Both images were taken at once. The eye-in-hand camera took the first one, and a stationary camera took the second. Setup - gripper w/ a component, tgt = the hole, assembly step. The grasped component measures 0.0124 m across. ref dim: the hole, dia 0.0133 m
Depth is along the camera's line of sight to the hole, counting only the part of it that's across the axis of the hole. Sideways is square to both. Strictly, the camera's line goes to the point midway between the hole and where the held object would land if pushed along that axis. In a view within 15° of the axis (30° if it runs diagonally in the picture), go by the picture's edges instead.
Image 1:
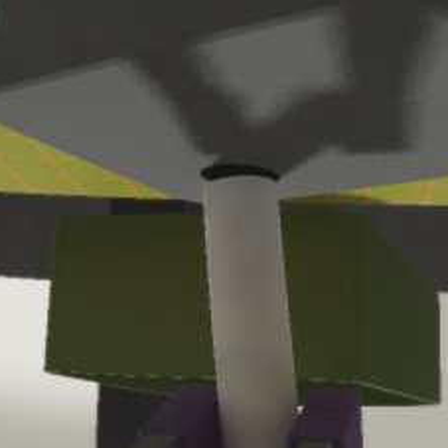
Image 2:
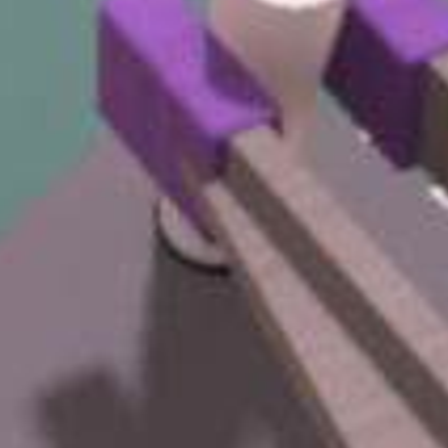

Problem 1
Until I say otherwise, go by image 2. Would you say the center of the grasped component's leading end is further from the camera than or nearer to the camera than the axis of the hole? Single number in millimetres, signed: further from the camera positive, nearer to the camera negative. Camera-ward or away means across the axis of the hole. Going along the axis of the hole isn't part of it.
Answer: 0.1
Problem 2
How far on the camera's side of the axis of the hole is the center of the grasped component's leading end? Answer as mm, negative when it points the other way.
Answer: -0.1
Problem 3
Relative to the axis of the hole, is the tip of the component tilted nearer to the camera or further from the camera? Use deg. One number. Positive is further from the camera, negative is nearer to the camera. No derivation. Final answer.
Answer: 5
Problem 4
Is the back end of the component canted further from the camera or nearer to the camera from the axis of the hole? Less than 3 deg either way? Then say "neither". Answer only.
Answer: nearer
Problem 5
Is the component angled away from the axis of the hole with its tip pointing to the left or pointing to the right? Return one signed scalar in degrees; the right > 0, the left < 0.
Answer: 4
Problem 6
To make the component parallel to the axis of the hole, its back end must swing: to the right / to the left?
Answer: right
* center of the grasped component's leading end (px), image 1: (239, 187)
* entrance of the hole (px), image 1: (239, 176)
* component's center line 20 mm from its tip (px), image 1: (249, 306)
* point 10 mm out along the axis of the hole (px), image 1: (236, 234)
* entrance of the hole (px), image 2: (215, 220)
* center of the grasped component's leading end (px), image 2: (217, 212)
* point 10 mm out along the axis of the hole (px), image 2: (235, 182)
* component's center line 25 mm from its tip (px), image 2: (243, 122)
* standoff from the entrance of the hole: 1.9 mm
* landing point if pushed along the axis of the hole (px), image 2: (213, 219)
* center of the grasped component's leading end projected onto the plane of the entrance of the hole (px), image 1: (240, 176)
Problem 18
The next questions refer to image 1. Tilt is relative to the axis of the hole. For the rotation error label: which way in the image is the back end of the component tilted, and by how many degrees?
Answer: Right, 7°
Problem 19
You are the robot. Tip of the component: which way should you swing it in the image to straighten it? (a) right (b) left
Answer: a
